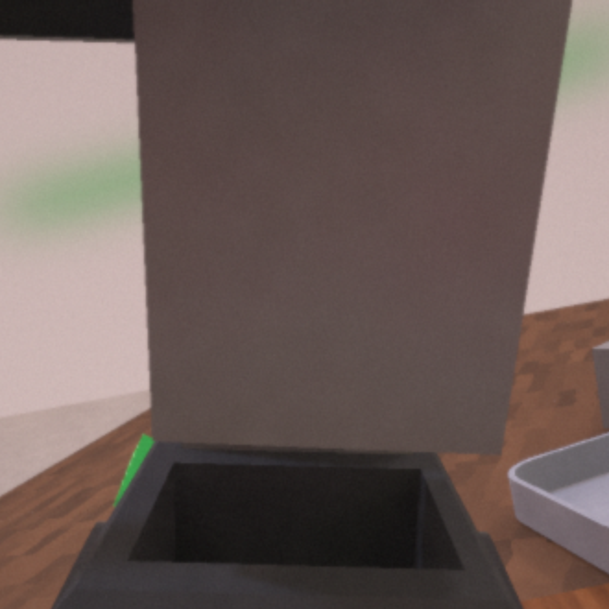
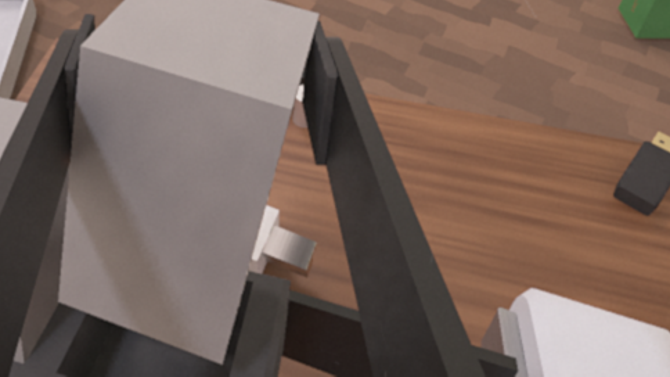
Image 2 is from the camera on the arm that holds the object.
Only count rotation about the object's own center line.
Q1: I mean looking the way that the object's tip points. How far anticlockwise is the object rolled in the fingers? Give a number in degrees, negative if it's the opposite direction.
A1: -15

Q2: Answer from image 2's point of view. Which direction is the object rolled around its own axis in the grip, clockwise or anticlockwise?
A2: Clockwise

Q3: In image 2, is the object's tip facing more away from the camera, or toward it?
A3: Away

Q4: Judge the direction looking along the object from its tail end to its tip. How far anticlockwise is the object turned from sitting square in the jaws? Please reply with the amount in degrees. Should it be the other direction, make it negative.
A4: -15
